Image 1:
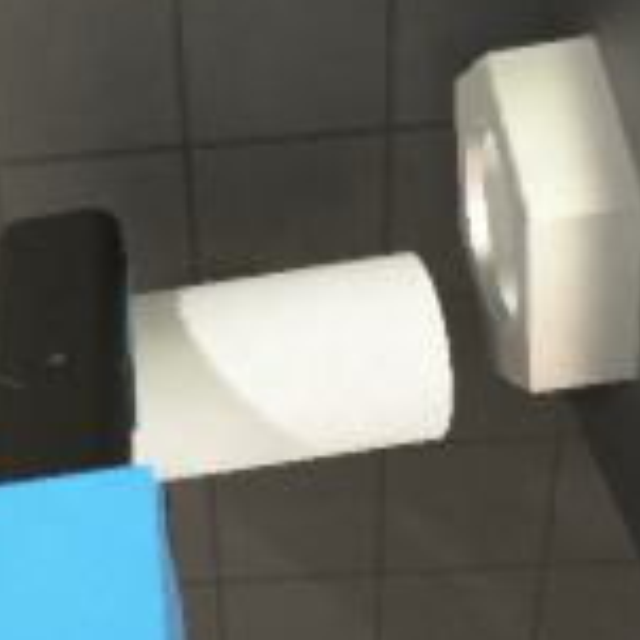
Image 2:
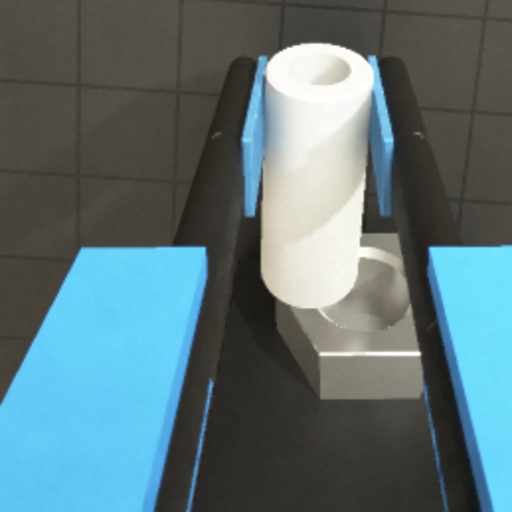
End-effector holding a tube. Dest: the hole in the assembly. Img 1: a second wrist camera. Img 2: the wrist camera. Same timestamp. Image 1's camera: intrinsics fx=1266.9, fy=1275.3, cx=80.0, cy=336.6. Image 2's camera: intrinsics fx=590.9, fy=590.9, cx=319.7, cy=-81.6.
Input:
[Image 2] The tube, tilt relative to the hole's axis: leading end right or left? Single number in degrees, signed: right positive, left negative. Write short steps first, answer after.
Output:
Leading end at x=309, y=264
50 mm back along its center line: x=317, y=106
If it were straight, that would be at x=306, y=95
The difference has a component of 11.9 px right
At about 3.9 px/mm, that's 11.9 / 3.9 = 3.1 mm
Its back end leans asin(3.1 / 50) = 4° that way, so its leading end points left
Answer: -4
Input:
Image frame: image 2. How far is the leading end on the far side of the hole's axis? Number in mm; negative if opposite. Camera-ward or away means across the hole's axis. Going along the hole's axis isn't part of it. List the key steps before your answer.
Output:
Image 2: leading end at x=309, y=264, hole at x=363, y=285
Image 1: leading end at x=422, y=345, hole at x=489, y=225
Let g be the gap along the axis, d the offset away from image 2's camera, and s the offset to the right in image 2
s ≈ -15.1 mm
In image 2 it looks 4.3 mm out along the axis: 0.75 g + 0.66 d + 0.03 s = 4.3
In image 1 it looks 11.2 mm out along the axis: 0.98 g + 0.15 d - 0.09 s = 11.2
Solving: g = 10.8 mm, d = -5.1 mm
Answer: -5.1
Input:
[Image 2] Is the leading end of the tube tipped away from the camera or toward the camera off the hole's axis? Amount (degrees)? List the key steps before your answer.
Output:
Leading end at x=309, y=264
50 mm back along its center line: x=317, y=106
If it were straight, that would be at x=306, y=95
The difference has a component of 10.2 px toward the camera
At about 1.85 px/mm, that's 10.2 / 1.85 = 5.5 mm
Its back end leans asin(5.5 / 50) = 6° that way, so its leading end points away from the camera
Answer: 6° away
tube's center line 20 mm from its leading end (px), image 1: x=283, y=366
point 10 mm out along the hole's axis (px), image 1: x=416, y=236
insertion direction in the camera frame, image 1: [0.98, -0.14, -0.14]
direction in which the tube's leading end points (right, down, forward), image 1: [0.99, -0.15, -0.02]
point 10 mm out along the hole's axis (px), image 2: x=363, y=254
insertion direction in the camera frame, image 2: [0.01, 0.99, 0.17]
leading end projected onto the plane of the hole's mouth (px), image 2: x=309, y=298
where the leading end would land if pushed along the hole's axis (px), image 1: x=499, y=334
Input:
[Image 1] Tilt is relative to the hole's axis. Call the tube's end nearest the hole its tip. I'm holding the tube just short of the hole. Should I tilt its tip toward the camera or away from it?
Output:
Toward the camera.
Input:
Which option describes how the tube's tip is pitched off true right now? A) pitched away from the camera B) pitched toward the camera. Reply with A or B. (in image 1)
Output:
A
